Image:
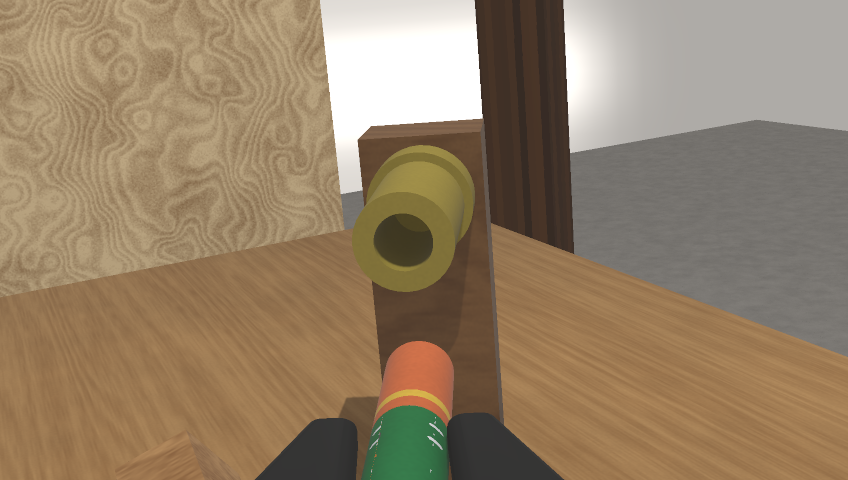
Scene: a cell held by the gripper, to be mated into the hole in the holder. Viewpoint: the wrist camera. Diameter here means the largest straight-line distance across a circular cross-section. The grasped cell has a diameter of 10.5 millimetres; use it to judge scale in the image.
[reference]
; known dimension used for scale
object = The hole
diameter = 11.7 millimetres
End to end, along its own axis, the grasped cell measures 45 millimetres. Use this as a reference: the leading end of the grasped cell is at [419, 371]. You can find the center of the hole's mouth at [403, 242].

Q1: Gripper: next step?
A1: Tilt the cell's rear end 2.8 deg to the left, pivoting on its tip. Move the cell 9.8 mm to the left and 5.2 mm nearer to the camera. Then guide it straight in.

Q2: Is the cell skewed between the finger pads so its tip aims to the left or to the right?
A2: Right
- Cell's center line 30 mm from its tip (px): [405, 474]
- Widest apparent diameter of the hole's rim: 60 px
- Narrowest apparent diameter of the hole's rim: 57 px
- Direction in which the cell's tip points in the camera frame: [0.05, -0.28, 0.96]
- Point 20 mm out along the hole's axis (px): [389, 273]
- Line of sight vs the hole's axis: 17.3 deg
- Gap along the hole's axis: 43.5 mm
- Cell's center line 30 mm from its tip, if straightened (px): [394, 470]
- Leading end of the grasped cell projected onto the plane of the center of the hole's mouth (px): [442, 282]
